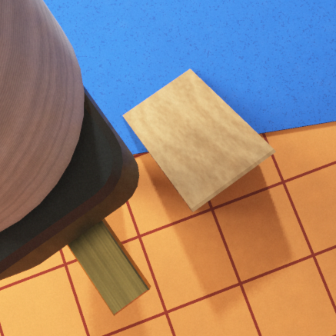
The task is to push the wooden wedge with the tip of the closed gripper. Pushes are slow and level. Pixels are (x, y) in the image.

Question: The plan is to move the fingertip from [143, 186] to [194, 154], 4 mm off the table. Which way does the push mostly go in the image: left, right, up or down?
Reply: right

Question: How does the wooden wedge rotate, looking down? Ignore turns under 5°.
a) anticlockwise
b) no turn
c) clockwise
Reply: b
